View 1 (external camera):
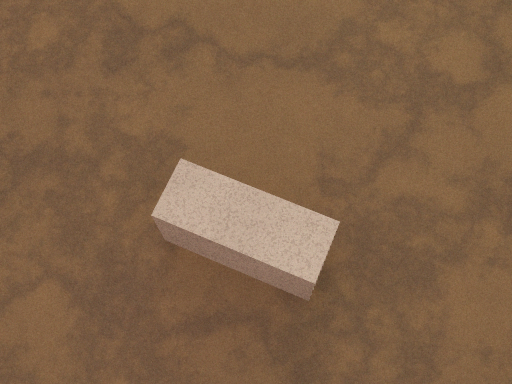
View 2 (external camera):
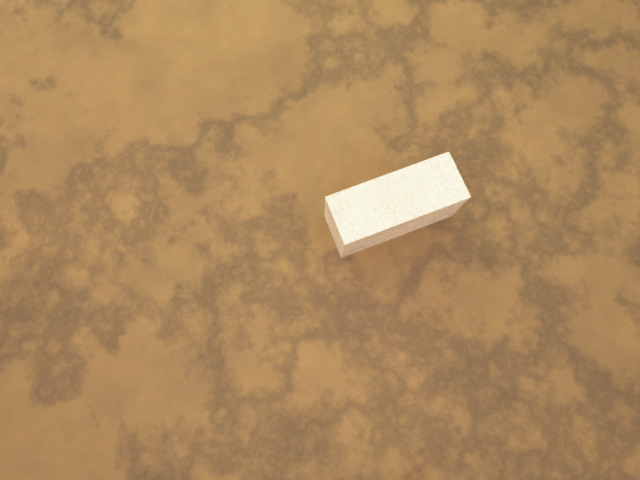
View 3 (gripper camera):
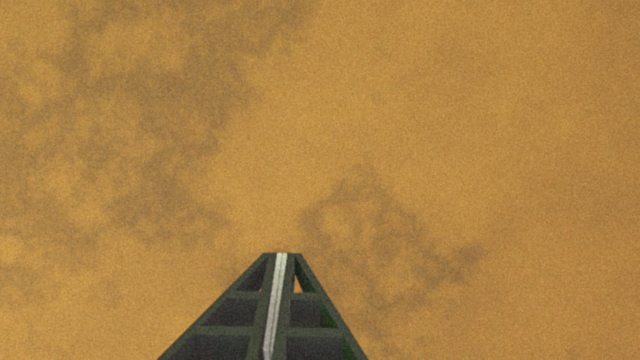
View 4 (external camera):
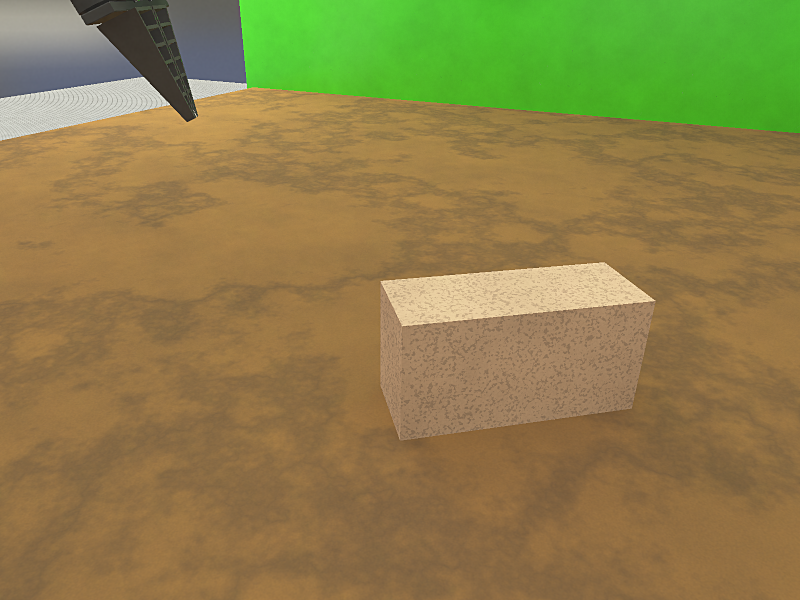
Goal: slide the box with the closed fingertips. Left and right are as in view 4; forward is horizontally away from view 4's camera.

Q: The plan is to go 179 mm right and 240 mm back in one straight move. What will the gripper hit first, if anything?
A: Nothing
